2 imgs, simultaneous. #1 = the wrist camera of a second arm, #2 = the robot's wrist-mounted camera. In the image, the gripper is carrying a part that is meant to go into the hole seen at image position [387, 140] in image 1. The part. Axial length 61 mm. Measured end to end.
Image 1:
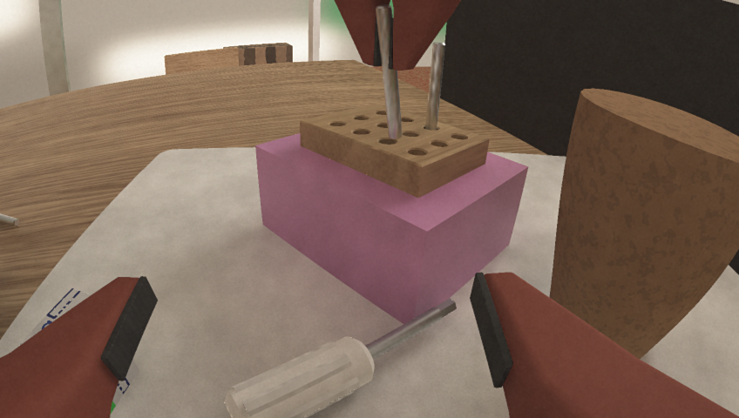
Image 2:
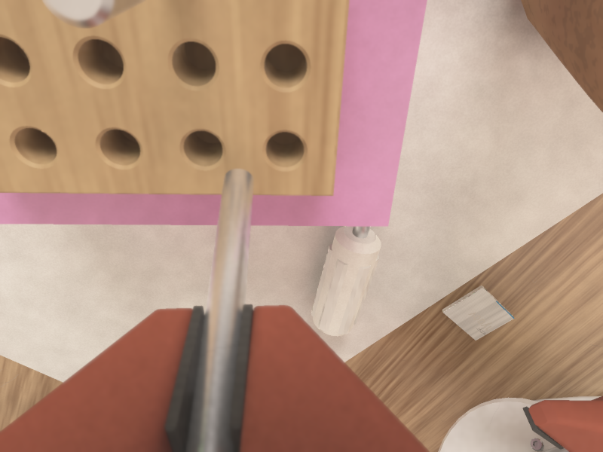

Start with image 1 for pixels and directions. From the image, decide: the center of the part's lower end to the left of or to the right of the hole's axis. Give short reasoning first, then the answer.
Leading end at (395, 137), hole at (387, 140)
Gap along the axis ≈ 5.2 mm
Pushed straight in, it lands at (394, 147)
Its miss has a component of 7.9 px to the right
Scale that way ≈ 2.09 px/mm
Offset = 7.9 / 2.09 = 3.8 mm
Final answer: Right
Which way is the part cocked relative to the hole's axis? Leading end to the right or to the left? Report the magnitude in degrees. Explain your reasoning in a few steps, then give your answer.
Leading end at (395, 137)
50 mm back along its center line: (385, 31)
If it were straight, that would be at (402, 28)
The difference has a component of 16.5 px to the left
At about 2.4 px/mm, that's 16.5 / 2.4 = 6.9 mm
Its back end leans asin(6.9 / 50) = 8° that way, so its leading end points to the right
Final answer: 8 deg right
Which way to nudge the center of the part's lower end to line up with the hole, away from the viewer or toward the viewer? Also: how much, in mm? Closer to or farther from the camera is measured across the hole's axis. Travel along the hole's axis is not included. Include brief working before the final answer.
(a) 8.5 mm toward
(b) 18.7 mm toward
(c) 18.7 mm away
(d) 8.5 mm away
Image 1: leading end at (395, 137), hole at (387, 140)
Image 2: leading end at (239, 177), hole at (202, 150)
Let g be the gap along the axis, d the offset away from image 1's camera, and s the offset to the right in image 1
s ≈ 3.8 mm
In image 1 it looks 2.0 mm out along the axis: 0.94 g + 0.33 d = 2.0
In image 2 it looks 9.3 mm across the axis (right is positive): -0.89 d + 0.45 s = 9.3
Solving: g = 5.1 mm, d = -8.5 mm
Final answer: d
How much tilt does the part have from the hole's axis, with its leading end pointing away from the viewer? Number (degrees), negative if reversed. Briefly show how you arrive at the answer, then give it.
If it were straight, the part would be seen about 71° from end-on
It's seen about 61° from end-on
Its back end leans 71 - 61 = 10° toward the viewer, so its leading end points away from the viewer
Final answer: 10
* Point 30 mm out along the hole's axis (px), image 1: (391, 80)
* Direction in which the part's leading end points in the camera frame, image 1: [0.11, 0.77, 0.63]
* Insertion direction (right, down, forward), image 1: [-0.04, 0.87, 0.49]
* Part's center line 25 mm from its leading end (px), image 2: (229, 269)
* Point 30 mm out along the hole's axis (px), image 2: (174, 226)
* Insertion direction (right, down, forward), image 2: [-0.03, -0.57, 0.82]
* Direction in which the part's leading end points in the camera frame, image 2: [-0.03, -0.74, 0.68]
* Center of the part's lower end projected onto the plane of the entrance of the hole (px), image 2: (241, 167)
